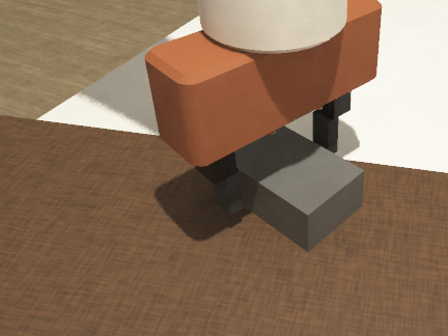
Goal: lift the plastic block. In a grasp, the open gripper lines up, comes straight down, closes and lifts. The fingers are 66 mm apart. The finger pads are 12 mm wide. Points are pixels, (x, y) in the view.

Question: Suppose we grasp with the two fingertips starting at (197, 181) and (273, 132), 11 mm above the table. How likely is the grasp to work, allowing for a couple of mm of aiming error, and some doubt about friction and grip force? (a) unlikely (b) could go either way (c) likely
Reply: c
